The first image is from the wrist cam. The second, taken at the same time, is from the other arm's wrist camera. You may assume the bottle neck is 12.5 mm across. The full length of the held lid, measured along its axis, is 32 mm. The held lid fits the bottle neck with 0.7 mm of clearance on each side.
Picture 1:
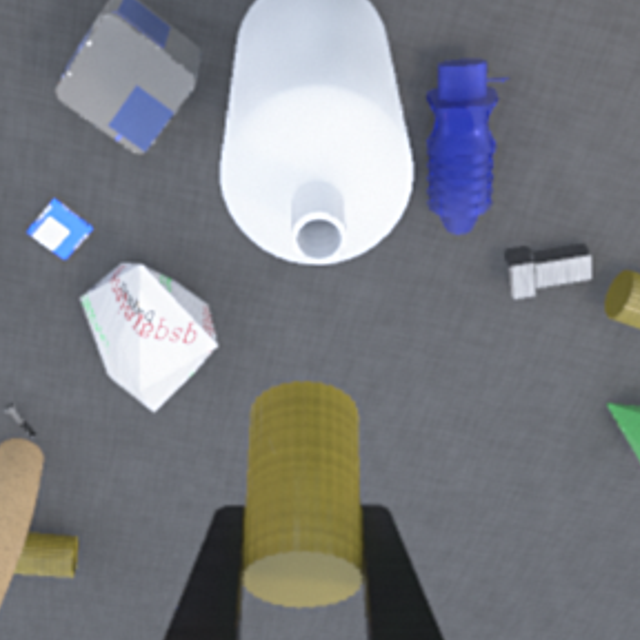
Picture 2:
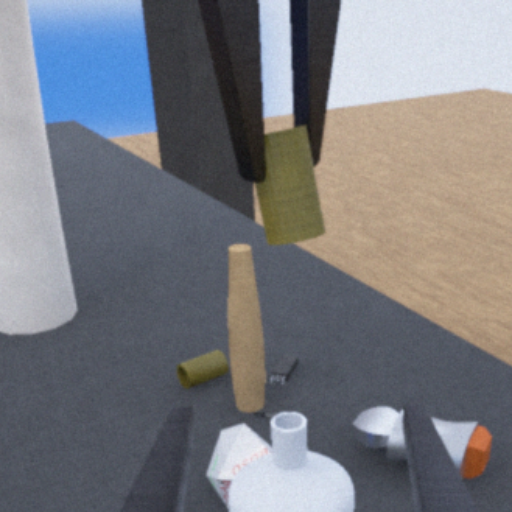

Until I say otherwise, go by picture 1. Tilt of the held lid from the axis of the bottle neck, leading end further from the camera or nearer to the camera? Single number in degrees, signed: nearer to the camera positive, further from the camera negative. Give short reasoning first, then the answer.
If it were straight, the held lid would be seen about 38° from end-on
It's seen about 53° from end-on
Its tail end leans 53 - 38 = 15° further from the camera, so its leading end points nearer to the camera
Answer: 15
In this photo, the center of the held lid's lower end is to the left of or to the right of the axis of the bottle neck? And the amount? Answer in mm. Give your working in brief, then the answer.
Leading end at (304, 414), bottle neck at (318, 239)
Gap along the axis ≈ 67.2 mm
Pushed straight on, it lands at (302, 227)
Its miss has a component of 16.1 px to the left
Scale that way ≈ 4.54 px/mm
Offset = 16.1 / 4.54 = 3.5 mm
Answer: 3.5 mm left
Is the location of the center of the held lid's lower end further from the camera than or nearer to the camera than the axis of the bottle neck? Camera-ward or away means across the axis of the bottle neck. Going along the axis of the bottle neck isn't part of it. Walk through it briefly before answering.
Picture 1: leading end at (304, 414), bottle neck at (318, 239)
Picture 2: leading end at (296, 238), bottle neck at (288, 421)
Let g be the gap along the axis, d the offset away from picture 1's camera, and s the offset to the right in picture 1
s ≈ -3.6 mm
In picture 1 it looks 28.9 mm out along the axis: 0.47 g + 0.88 d + 0.01 s = 28.9
In picture 2 it looks 56.1 mm out along the axis: 0.83 g + 0.39 d - 0.39 s = 56.1
Solving: g = 67.4 mm, d = -3.1 mm
Answer: Nearer
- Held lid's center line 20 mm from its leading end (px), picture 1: (303, 515)
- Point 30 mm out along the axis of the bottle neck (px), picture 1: (321, 311)
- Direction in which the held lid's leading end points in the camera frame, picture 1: [0.00, -0.82, 0.57]
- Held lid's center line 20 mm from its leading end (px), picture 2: (283, 171)
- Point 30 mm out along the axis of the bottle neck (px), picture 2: (285, 346)
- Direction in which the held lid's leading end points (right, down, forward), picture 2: [0.19, 0.93, 0.32]
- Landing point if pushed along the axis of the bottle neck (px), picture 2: (301, 420)
